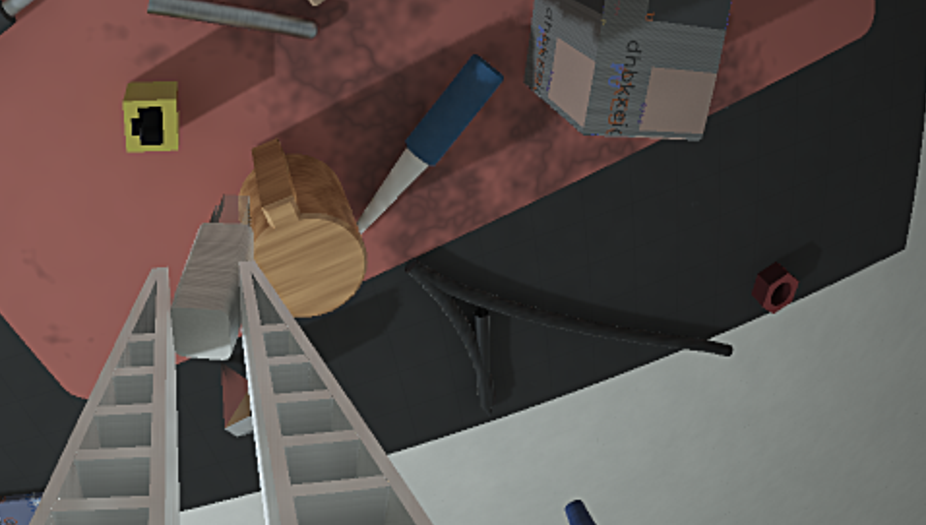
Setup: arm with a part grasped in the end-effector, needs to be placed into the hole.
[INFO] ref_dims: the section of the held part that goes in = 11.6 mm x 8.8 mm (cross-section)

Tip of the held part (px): (237, 214)

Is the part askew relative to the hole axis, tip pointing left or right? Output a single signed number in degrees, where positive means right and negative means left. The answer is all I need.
12

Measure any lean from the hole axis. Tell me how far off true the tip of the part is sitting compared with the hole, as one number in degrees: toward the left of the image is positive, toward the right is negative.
-12°
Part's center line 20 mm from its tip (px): (223, 259)

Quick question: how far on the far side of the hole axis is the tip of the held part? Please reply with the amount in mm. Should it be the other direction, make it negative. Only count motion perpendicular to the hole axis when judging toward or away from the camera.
8.7

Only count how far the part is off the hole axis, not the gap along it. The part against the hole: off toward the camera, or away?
away
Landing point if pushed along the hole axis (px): (230, 153)

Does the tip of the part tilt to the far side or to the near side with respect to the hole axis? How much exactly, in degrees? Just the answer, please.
Near side, 3 deg

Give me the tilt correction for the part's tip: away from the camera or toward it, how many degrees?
Away from the camera, 3°
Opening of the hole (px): (150, 126)
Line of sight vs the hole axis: 22 deg
